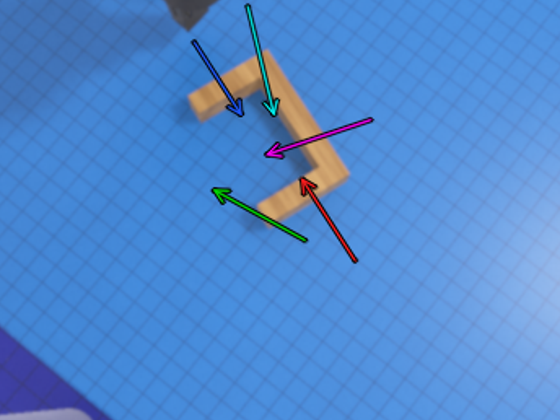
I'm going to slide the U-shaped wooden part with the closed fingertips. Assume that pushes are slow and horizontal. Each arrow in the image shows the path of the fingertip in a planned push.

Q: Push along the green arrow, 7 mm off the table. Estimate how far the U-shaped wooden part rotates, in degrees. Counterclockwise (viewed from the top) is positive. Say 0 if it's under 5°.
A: -36

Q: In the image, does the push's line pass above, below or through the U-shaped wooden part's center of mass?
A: Below it

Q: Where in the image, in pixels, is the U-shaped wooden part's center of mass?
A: [279, 132]

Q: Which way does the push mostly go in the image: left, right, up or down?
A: left

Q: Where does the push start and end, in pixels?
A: From [305, 240] to [214, 190]
